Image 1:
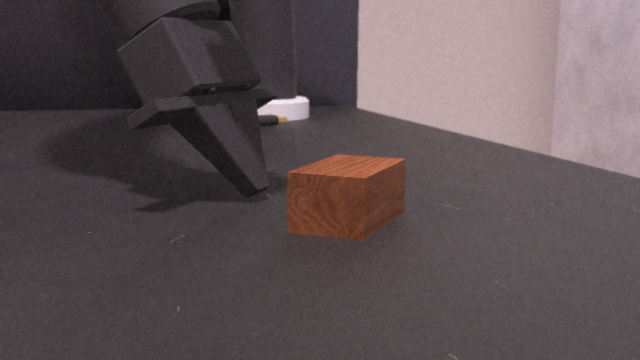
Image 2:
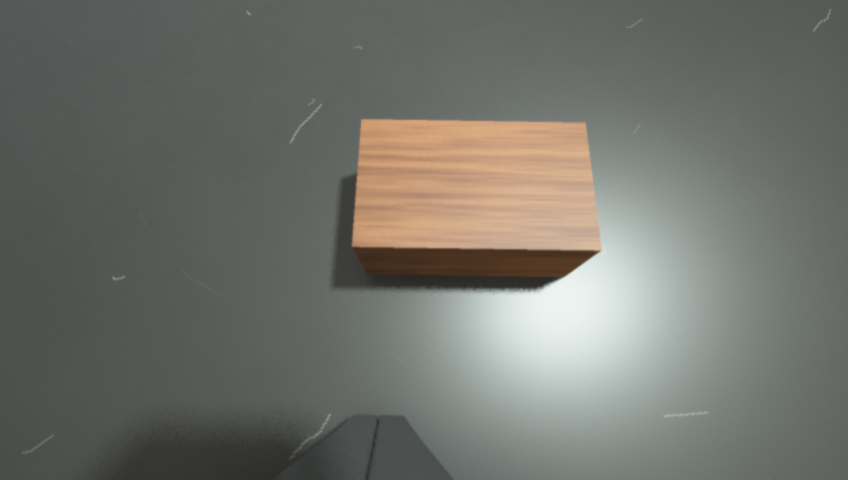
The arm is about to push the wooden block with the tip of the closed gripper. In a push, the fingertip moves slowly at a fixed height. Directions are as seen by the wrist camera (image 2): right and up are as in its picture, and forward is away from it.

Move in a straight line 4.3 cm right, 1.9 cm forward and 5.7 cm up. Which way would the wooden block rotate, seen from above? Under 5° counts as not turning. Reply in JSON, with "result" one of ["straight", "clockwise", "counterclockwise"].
{"result": "counterclockwise"}
